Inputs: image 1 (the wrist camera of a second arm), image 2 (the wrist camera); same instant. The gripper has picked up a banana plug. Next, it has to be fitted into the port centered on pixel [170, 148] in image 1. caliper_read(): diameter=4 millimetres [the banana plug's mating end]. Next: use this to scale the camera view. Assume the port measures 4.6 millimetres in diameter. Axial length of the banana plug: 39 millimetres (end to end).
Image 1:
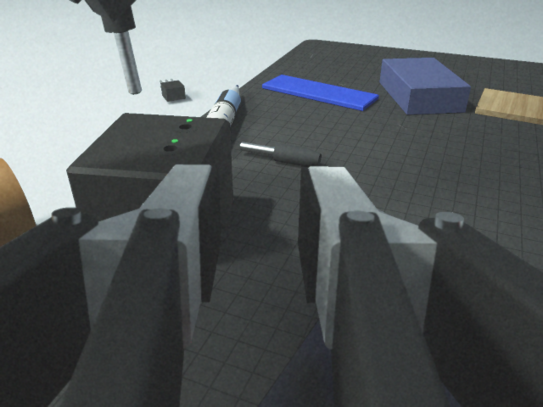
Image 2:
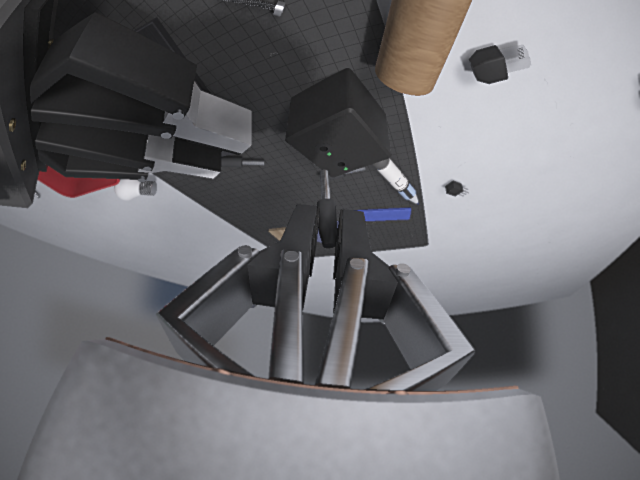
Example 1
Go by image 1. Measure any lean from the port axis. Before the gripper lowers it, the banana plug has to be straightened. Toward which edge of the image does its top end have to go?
Right
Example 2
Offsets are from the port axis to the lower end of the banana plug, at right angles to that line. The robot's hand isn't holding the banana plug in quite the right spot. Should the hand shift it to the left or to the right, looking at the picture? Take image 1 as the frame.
It should shift it to the right.
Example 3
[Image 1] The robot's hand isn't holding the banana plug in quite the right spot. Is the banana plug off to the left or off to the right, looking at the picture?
It's off to the left.
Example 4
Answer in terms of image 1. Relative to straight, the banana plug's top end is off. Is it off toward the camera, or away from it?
away
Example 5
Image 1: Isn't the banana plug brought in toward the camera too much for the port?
Yes
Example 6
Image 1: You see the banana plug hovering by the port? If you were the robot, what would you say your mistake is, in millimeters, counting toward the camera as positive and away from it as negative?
+4 mm
